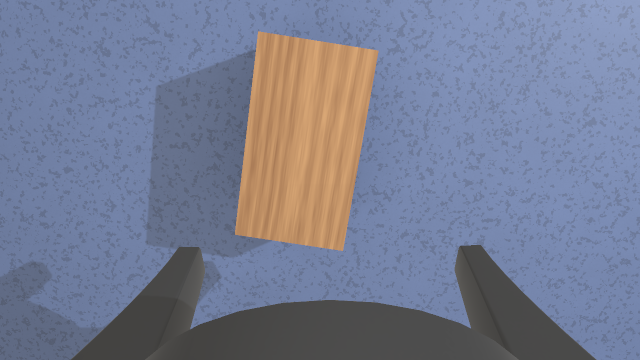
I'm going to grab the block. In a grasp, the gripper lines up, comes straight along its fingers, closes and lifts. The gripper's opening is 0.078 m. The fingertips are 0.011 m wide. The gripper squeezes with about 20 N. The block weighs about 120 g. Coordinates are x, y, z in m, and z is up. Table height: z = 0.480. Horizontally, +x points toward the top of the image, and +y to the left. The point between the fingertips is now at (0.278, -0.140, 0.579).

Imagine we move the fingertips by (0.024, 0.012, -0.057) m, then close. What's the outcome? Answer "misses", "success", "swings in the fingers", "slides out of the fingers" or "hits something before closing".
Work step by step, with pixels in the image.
Open fingertips: (207, 152) and (392, 150)
Their height above the table: 0.042 m
Way in: clear.
The fingers overlap it by 0.016 m from their tips.
Width at the pads: 0.047 m
Once gripped, the pads press on it about 10° from head-on.
Weight: about 120 g
Center of mass: (306, 137)
The pads can hold that.
Answer: success

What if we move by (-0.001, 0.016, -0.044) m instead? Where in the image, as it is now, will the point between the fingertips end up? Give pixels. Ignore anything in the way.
(289, 215)
